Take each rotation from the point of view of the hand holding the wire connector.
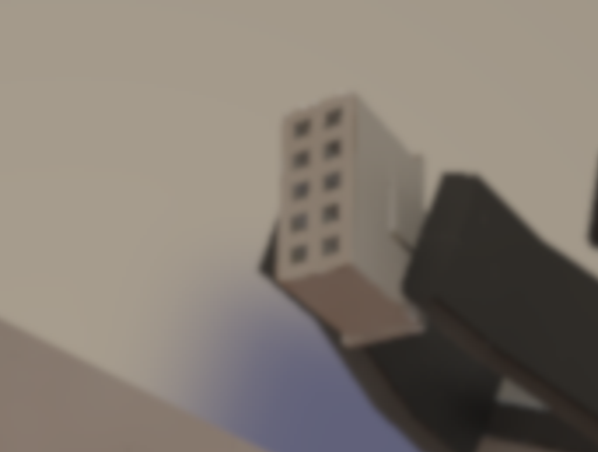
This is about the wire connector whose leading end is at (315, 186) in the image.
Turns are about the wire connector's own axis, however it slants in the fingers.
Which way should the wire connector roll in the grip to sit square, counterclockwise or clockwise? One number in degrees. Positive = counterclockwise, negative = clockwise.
22
